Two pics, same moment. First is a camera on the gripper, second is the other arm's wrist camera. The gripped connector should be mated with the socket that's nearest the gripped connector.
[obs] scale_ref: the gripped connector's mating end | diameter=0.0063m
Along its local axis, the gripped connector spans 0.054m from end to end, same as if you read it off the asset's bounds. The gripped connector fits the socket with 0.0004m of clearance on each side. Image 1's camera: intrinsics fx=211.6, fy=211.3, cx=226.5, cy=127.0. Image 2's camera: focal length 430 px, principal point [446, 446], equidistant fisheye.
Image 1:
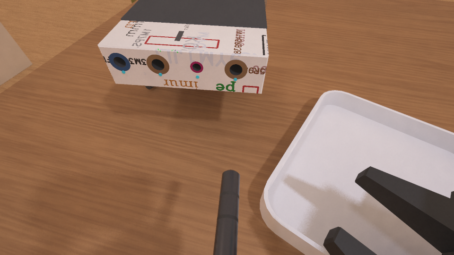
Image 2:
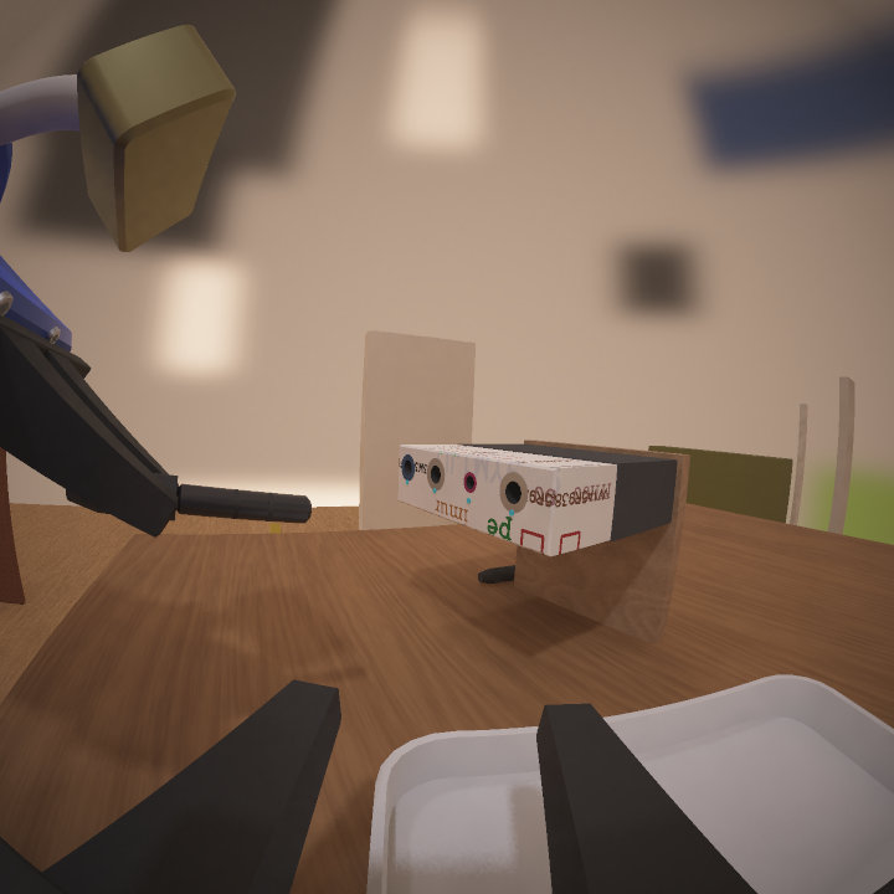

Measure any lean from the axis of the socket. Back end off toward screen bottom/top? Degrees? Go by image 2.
Toward screen top, 7°
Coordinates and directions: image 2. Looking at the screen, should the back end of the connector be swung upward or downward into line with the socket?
downward
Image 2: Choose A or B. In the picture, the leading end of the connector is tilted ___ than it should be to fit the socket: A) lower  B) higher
A
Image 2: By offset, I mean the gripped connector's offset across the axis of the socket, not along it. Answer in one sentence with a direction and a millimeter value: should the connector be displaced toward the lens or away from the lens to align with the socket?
It should be displaced 2 mm away from the lens.
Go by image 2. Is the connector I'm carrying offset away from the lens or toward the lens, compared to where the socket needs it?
It's offset toward the lens.
